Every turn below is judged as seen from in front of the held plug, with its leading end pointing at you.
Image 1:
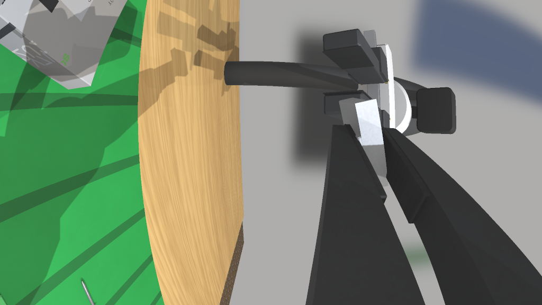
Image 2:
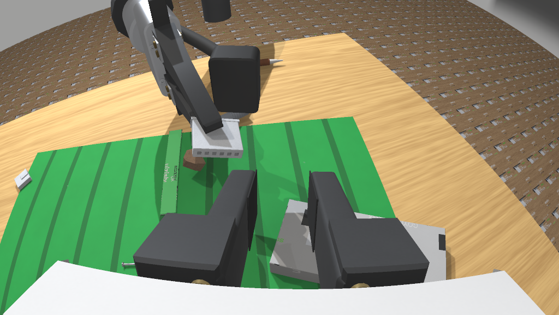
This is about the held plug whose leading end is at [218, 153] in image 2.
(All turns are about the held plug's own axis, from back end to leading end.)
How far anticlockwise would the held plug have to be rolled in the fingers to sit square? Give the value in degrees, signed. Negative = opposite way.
16
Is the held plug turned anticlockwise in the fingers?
no
